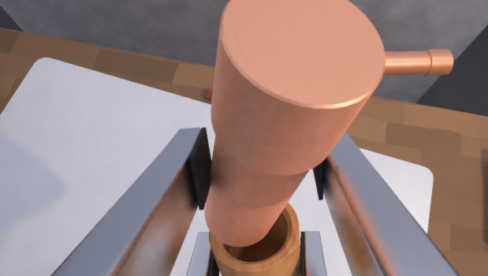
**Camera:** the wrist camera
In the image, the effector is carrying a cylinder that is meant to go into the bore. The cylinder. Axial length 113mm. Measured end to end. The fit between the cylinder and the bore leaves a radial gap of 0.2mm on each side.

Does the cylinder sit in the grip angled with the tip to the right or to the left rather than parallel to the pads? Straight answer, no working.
left

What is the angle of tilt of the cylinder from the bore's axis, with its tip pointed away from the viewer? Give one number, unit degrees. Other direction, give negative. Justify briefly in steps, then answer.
Tip at [240, 211]
50 mm back along its center line: [258, 165]
If it were straight, that would be at [221, 134]
The difference has a component of 30.9 px toward the viewer
At about 2.03 px/mm, that's 30.9 / 2.03 = 15.2 mm
Its rear end leans asin(15.2 / 50) = 18° that way, so its tip points away from the viewer
So: 18

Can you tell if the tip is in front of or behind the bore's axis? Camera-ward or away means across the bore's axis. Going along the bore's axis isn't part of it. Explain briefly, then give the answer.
Tip at [240, 211], bore at [254, 228]
Gap along the axis ≈ 10.7 mm
Pushed straight in, it lands at [243, 224]
Its miss has a component of 6.4 px away from the viewer
Scale that way ≈ 1.82 px/mm
Offset = 6.4 / 1.82 = 3.5 mm
So: behind

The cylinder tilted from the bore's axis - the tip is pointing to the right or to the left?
left
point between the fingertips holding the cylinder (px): [260, 147]
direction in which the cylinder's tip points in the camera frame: [-0.26, 0.51, 0.82]
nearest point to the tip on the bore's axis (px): [251, 215]
